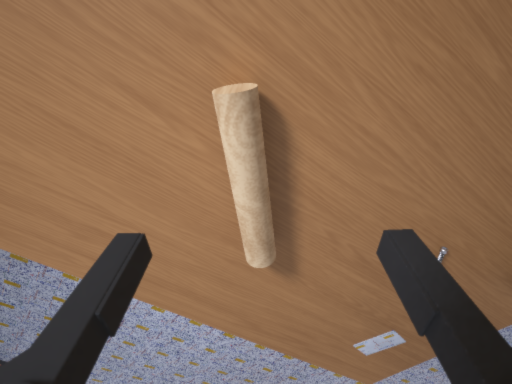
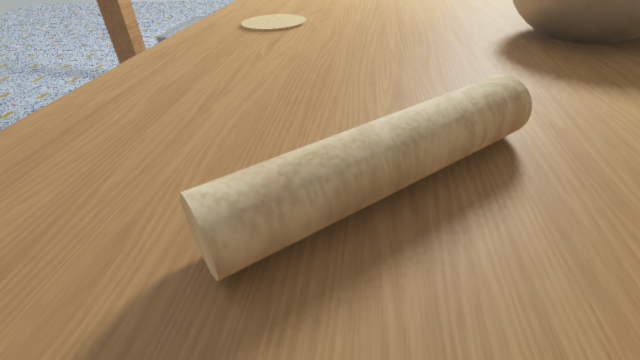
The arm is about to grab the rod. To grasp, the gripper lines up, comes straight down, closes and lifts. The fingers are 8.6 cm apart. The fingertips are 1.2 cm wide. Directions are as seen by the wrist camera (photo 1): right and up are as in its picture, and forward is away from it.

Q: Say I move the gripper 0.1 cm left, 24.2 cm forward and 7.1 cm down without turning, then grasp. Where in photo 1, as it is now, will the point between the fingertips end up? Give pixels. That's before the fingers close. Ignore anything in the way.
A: (257, 259)

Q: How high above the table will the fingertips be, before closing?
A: 1.9 cm

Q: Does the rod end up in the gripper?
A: No

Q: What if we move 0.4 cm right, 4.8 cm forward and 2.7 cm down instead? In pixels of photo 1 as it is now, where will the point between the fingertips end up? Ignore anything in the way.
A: (267, 273)

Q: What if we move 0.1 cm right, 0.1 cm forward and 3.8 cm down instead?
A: (265, 341)

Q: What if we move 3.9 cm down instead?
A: (262, 346)

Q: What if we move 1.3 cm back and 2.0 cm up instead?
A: (264, 189)

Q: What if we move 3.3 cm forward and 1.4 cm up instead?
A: (261, 202)

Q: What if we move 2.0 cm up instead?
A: (262, 189)

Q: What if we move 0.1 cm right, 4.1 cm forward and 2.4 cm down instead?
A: (262, 271)
